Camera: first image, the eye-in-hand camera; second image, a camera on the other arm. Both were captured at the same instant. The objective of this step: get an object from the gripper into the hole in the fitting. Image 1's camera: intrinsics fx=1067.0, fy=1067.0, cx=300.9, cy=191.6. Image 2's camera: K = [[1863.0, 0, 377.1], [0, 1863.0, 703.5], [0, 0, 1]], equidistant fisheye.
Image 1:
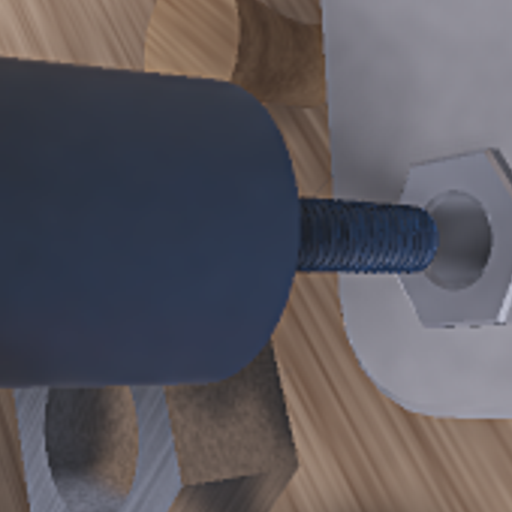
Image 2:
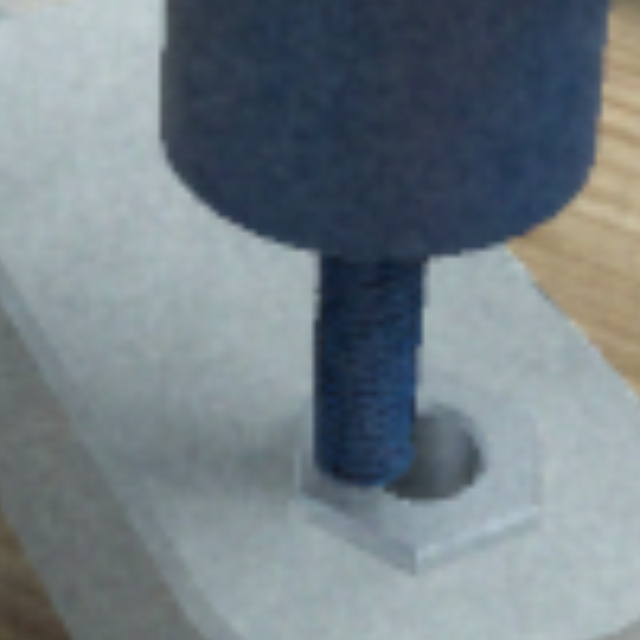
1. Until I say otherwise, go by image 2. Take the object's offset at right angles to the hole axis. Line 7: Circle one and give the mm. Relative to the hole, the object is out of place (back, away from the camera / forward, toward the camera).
Forward, toward the camera, 1.5 mm
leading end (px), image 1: (413, 239)
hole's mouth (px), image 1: (452, 240)
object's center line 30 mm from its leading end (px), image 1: (119, 226)
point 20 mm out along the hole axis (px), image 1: (275, 234)
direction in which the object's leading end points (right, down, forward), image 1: [0.73, 0.06, 0.68]
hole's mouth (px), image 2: (418, 449)
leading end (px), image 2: (361, 454)
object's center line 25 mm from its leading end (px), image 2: (380, 99)
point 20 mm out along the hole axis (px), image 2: (442, 180)
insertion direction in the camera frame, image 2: [-0.04, 0.59, 0.80]
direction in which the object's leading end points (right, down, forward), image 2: [-0.04, 0.60, 0.80]
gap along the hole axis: 0.8 mm
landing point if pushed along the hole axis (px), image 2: (361, 464)
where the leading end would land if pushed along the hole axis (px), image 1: (419, 239)
